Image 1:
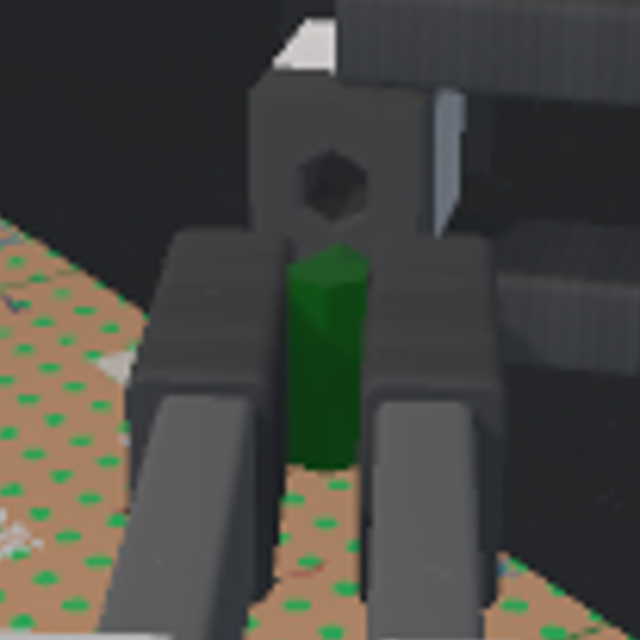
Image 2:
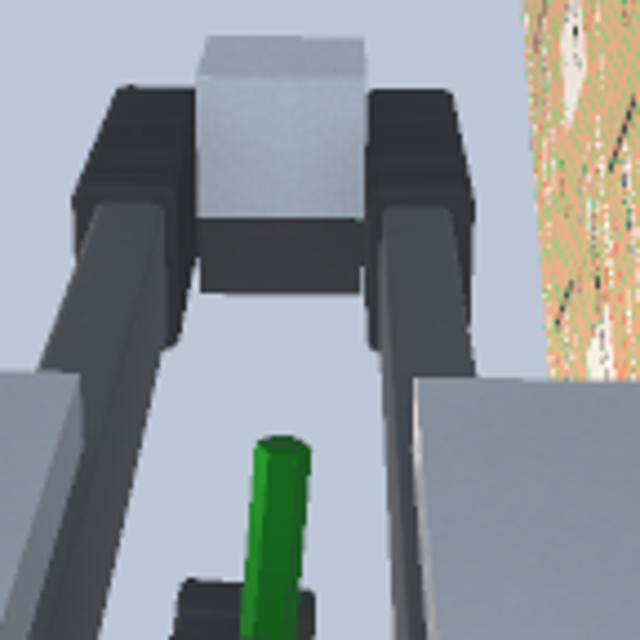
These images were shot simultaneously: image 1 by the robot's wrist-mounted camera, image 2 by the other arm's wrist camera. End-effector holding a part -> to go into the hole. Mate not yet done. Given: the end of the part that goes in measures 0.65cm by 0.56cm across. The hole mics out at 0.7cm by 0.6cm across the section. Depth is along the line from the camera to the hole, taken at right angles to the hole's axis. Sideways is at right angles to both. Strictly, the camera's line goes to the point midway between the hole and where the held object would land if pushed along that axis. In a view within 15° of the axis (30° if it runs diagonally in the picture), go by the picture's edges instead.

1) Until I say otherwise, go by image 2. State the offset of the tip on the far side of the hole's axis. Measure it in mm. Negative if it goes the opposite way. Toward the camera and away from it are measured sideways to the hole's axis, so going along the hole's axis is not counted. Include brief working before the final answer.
Image 2: tip at (283, 442), hole at (283, 265)
Image 1: tip at (340, 276), hole at (333, 190)
Let g be the gap along the axis, d the offset away from image 2's camera, and s the offset to the right in image 2
s ≈ 0.1 mm
In image 2 it looks 19.8 mm out along the axis: 0.92 g - 0.38 d = 19.8
In image 1 it looks 4.4 mm across the axis (right is positive): -0.88 d + 0.47 s = 4.4
Solving: g = 19.5 mm, d = -4.9 mm
Answer: -4.9
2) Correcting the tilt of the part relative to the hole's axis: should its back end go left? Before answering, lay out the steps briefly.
Tip at (283, 442)
20 mm back along its center line: (269, 610)
If it were straight, that would be at (283, 595)
The difference has a component of 13.9 px left
At about 8.71 px/mm, that's 13.9 / 8.71 = 1.6 mm
Its back end leans asin(1.6 / 20) = 5° that way, so its tip points right
Answer: no
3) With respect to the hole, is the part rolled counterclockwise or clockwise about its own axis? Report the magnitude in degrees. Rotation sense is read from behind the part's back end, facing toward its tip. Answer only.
0°
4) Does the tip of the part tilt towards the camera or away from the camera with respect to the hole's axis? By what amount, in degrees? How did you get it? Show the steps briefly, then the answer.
Tip at (283, 442)
20 mm back along its center line: (269, 610)
If it were straight, that would be at (283, 595)
The difference has a component of 18.0 px towards the camera
At about 5.01 px/mm, that's 18.0 / 5.01 = 3.6 mm
Its back end leans asin(3.6 / 20) = 10° that way, so its tip points away from the camera
Answer: 10° away
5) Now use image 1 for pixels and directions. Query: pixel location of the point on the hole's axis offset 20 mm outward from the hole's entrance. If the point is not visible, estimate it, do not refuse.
(283, 272)
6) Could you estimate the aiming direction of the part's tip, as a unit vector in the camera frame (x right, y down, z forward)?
[0.02, -0.40, 0.92]
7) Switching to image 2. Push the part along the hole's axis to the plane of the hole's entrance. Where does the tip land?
(283, 283)
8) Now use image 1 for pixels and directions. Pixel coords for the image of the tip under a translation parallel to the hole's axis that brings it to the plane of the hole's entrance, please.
(385, 197)
